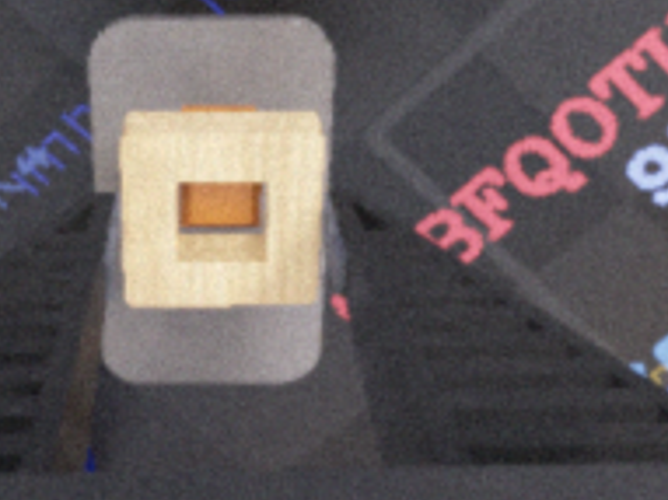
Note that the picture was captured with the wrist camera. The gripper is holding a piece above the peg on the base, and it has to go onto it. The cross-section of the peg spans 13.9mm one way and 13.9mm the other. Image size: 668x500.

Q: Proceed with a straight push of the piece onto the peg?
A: Yes. It's lined up and straight, so push it straight on.
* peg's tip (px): [220, 197]
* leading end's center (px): [220, 196]
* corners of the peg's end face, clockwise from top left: [189, 170], [252, 170], [251, 224], [190, 224]
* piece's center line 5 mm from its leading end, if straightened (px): [221, 212]
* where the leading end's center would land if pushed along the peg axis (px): [220, 195]
